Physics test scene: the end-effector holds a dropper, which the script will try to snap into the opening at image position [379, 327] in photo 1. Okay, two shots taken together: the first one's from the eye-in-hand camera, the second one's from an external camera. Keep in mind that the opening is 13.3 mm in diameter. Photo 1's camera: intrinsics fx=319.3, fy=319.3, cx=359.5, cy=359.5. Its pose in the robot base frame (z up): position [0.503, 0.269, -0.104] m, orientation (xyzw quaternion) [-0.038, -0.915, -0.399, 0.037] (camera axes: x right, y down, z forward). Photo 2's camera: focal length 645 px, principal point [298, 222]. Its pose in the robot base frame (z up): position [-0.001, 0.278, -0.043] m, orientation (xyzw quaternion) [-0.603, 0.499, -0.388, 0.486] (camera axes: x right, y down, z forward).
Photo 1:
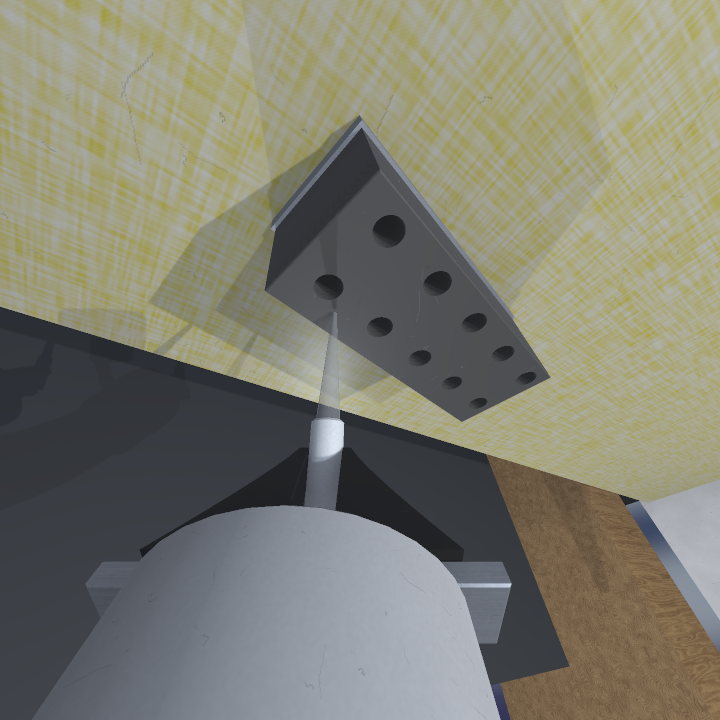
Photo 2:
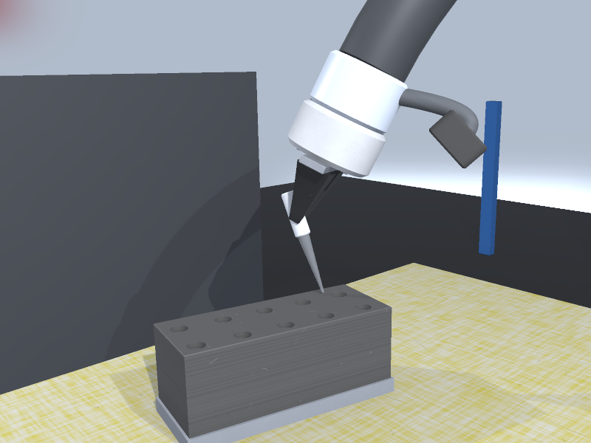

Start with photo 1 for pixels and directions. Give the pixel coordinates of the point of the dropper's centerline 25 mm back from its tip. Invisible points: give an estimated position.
[331, 362]
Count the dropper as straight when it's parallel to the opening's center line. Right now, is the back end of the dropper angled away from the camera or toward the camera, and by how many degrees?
Away from the camera, 20 degrees
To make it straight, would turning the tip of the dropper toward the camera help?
No
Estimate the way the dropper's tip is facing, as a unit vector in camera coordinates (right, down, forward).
[0.02, -0.92, 0.39]
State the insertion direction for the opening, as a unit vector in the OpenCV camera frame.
[-0.10, -0.73, 0.68]
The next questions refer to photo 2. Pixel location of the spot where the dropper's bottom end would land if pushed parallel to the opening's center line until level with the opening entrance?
[323, 294]
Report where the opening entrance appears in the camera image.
[302, 302]
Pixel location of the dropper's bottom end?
[323, 292]
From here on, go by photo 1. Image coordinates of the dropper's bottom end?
[334, 312]
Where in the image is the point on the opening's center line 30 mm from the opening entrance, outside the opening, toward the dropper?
[389, 371]
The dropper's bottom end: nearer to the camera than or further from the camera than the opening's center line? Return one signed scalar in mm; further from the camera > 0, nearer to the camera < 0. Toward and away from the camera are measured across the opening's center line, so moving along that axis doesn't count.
-14.5
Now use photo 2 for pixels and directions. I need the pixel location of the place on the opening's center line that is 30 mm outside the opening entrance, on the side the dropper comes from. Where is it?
[302, 266]
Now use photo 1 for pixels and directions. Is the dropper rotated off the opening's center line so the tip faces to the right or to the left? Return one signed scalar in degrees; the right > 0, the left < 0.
+9
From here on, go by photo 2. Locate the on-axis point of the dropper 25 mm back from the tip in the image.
[313, 264]
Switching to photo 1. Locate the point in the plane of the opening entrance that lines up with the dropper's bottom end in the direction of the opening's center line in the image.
[334, 311]
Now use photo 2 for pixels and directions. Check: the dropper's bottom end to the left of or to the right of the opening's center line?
right
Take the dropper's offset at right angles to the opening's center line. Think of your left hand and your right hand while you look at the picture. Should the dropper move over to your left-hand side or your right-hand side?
It should move over to the left-hand side.
